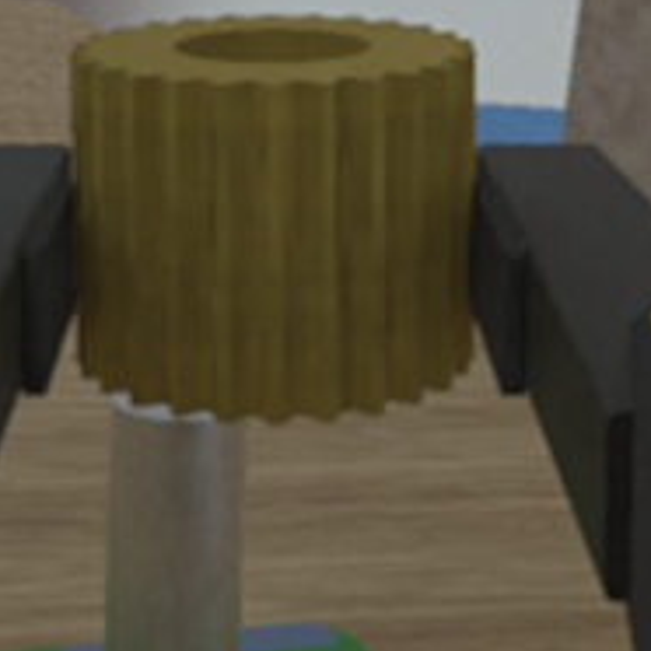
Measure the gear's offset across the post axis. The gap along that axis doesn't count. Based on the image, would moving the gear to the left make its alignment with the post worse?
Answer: No

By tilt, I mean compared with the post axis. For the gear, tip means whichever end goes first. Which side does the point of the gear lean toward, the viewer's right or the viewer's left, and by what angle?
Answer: The viewer's right, 2°

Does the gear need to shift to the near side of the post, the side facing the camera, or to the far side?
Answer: far

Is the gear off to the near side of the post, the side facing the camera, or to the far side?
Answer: near

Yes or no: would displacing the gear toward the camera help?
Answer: No
